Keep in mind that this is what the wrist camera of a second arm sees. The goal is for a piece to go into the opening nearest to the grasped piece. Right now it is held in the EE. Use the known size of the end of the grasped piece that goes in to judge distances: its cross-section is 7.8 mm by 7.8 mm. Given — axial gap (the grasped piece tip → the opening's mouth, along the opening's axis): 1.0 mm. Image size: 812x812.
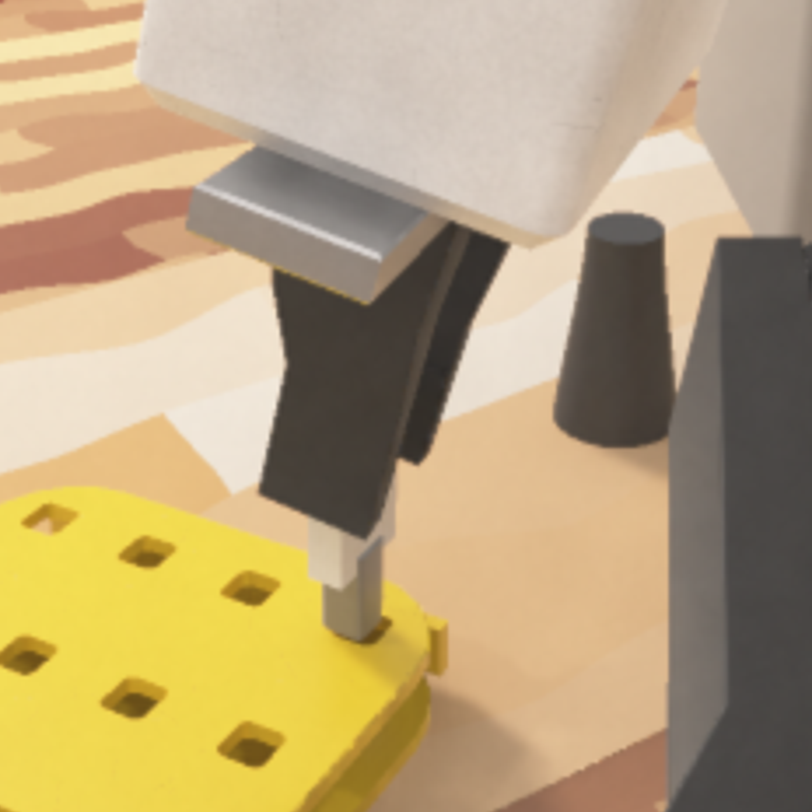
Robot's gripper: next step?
Shift the piece 2 mm right. Then push it straight in.
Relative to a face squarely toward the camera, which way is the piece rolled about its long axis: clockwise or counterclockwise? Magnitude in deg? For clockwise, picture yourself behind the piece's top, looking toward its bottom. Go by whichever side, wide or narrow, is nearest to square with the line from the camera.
Hard to tell from this view: probably between 44.0° clockwise and 16.0° clockwise. I'd look again from closer, or from another side.
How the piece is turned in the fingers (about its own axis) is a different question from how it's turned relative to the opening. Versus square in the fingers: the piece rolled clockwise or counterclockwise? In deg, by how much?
Unclear from this view: somewhere between 26.0° clockwise and 2.0° counterclockwise. A closer look or another angle would help.
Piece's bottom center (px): [352, 621]
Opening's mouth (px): [361, 626]
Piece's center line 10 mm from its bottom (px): [352, 572]
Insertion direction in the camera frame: [0.01, 0.87, 0.50]
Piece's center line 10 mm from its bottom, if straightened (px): [350, 571]
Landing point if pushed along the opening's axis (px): [352, 626]
